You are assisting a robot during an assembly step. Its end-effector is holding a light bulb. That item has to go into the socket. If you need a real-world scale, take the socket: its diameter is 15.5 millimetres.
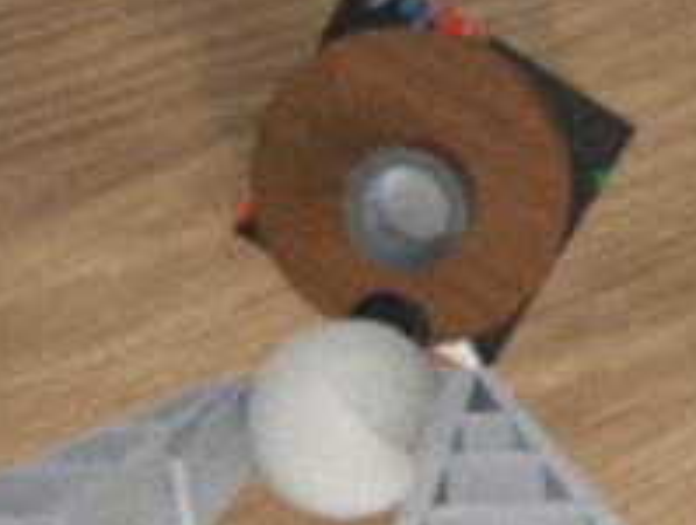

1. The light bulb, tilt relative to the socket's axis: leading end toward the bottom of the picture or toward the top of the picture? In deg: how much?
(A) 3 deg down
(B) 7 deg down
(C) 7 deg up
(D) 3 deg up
C
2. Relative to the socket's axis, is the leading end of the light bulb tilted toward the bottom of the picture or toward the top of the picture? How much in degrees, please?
Up, 7 deg
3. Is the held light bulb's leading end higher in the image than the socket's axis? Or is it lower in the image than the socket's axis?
Lower
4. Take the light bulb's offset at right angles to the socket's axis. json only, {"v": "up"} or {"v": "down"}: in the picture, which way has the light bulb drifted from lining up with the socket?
{"v": "down"}
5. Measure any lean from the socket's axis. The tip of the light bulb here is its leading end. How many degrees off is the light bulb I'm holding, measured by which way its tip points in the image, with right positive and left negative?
-2°
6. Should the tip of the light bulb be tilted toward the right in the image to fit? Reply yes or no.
yes
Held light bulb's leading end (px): [389, 326]
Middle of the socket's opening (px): [404, 211]
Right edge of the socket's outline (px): [447, 211]
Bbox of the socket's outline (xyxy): [362, 168, 446, 253]
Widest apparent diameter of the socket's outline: 88 px
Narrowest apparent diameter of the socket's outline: 82 px
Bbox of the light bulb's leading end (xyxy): [349, 288, 429, 362]
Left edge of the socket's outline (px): [362, 210]
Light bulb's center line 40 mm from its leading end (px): [332, 455]
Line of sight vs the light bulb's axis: 27 deg
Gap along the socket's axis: 19.8 mm
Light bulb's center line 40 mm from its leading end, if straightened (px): [316, 419]
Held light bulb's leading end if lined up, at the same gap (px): [378, 233]
